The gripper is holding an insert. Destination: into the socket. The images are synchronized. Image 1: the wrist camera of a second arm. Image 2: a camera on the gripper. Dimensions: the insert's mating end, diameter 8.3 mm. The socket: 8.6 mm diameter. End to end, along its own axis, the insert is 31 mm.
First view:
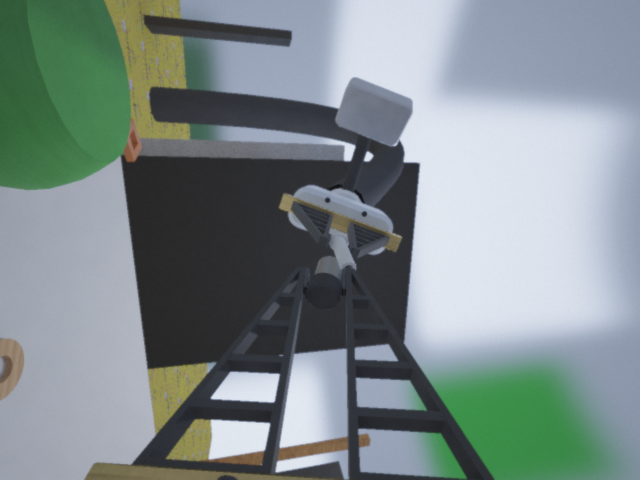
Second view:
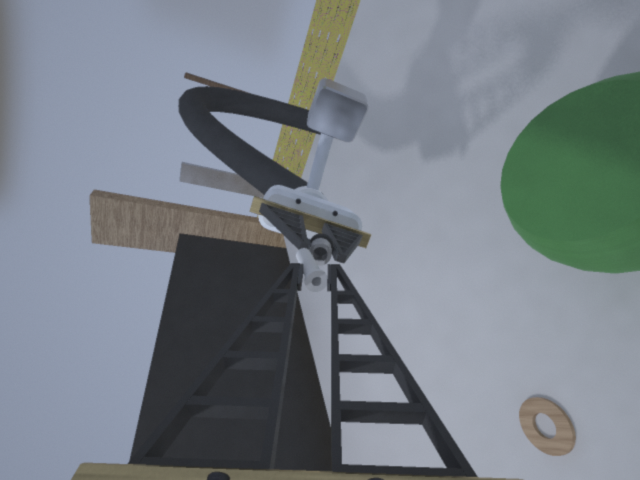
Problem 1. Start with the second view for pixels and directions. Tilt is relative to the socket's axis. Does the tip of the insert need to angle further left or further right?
Further right
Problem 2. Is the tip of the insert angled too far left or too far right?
Too far left
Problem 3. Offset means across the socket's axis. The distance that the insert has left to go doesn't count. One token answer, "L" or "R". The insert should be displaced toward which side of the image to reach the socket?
R
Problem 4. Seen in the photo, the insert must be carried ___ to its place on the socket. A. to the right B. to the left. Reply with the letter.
A
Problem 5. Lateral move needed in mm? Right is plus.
9 mm
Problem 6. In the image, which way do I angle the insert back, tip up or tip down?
Tip down
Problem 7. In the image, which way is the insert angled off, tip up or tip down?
Tip up
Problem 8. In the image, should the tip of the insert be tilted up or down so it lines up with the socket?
down
